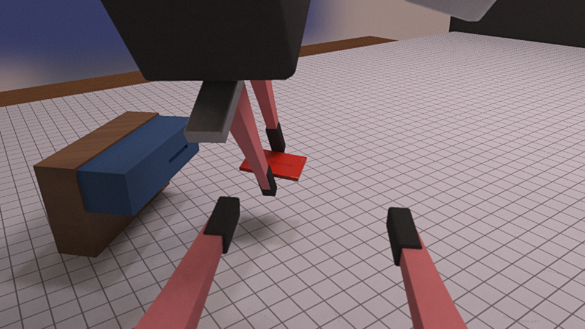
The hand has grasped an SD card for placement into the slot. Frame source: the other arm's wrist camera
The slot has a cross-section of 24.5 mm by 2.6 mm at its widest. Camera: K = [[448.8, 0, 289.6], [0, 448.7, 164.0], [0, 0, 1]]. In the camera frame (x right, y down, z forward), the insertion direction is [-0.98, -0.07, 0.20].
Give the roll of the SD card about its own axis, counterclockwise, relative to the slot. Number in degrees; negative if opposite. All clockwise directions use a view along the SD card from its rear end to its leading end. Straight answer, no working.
4
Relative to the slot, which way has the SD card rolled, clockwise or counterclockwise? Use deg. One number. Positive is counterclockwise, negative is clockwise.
4
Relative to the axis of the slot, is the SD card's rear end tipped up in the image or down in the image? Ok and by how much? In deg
7° down
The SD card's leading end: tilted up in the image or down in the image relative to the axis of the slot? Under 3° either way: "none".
up
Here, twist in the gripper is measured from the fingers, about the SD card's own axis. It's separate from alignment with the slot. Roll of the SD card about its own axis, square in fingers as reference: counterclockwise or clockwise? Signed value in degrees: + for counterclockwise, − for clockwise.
-25
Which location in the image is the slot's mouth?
(178, 153)
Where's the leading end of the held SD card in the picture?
(245, 158)
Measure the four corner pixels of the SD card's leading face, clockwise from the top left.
(252, 147), (252, 150), (238, 170), (239, 167)
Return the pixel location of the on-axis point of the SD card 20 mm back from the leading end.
(281, 164)
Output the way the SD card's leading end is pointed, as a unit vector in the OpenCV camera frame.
[-0.97, -0.18, 0.15]
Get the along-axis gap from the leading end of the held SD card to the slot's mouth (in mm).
40
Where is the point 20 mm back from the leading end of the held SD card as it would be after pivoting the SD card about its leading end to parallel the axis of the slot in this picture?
(281, 160)
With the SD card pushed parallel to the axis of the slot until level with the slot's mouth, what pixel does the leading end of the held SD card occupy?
(178, 153)
